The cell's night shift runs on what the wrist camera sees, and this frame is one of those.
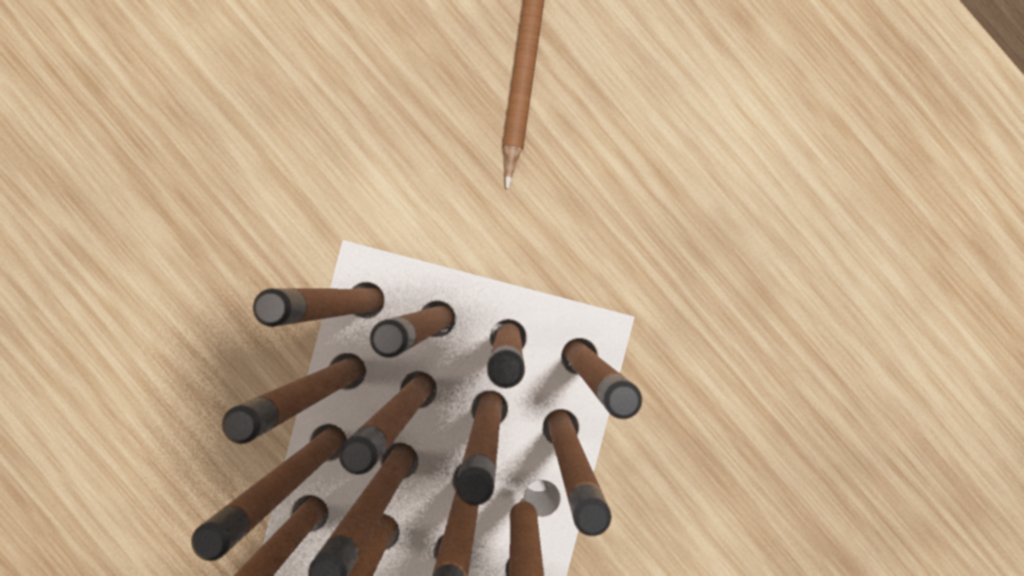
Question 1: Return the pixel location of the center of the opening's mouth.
(542, 498)
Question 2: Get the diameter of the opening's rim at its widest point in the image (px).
37
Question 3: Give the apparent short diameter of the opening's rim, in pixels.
37
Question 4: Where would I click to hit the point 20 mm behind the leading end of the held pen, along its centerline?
(524, 524)
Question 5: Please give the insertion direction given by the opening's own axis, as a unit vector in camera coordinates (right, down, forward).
[0.00, 0.00, 1.00]
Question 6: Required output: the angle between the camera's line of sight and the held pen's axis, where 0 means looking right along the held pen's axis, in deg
17
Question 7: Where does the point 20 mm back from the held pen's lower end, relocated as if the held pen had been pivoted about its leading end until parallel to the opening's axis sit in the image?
(524, 524)
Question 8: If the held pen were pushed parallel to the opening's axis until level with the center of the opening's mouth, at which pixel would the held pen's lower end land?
(521, 481)
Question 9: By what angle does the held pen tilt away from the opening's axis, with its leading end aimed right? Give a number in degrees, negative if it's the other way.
0
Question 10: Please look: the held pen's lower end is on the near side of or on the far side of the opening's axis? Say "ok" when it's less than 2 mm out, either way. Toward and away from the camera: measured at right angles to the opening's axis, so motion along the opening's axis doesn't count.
near side
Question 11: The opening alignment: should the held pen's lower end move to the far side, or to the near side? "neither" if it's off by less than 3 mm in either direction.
far side
